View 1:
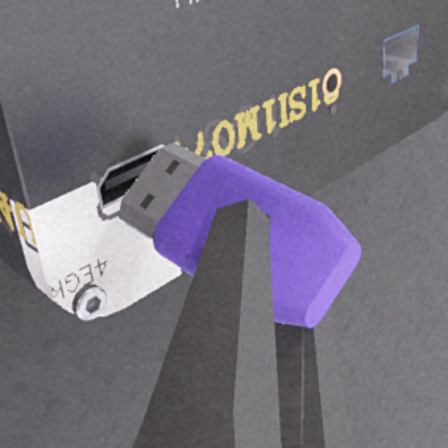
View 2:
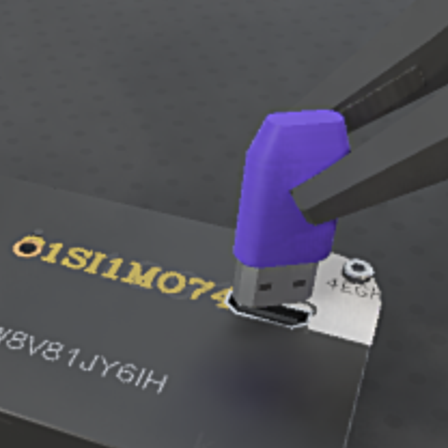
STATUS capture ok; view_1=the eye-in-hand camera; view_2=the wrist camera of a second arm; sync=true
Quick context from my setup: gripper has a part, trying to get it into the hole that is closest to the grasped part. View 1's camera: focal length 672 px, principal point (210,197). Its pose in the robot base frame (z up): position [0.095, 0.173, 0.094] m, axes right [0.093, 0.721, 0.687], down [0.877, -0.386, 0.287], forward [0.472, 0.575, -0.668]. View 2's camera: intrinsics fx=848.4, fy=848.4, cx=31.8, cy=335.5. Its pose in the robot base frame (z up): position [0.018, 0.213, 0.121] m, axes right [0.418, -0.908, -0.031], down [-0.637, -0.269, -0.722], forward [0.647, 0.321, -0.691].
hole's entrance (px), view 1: (138,173)
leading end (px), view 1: (146,180)
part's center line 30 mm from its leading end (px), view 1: (309,271)
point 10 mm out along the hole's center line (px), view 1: (181,191)
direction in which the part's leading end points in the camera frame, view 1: [-0.73, -0.39, 0.56]
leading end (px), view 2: (273,299)
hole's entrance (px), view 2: (266,310)
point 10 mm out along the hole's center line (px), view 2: (276,267)
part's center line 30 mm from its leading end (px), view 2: (301,139)
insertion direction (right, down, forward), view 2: [0.03, 0.72, 0.69]
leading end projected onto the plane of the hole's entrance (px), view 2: (270,311)
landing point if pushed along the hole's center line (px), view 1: (134,175)
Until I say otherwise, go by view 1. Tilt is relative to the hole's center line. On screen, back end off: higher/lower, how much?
Lower, 4°
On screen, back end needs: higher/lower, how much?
Higher, 4°
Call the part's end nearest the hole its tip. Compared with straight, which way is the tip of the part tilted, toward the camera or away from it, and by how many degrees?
Toward the camera, 8°
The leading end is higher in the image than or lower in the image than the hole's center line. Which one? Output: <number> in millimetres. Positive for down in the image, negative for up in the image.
0.5
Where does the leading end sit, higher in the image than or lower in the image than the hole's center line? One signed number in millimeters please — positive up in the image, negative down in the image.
-0.5
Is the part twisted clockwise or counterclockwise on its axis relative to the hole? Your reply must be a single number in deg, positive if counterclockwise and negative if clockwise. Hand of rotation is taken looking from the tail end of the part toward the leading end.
34
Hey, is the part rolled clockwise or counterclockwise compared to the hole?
counterclockwise
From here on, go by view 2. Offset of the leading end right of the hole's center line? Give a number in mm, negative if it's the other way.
0.7
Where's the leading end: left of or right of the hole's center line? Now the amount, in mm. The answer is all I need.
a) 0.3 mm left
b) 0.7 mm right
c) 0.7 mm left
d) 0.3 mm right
b
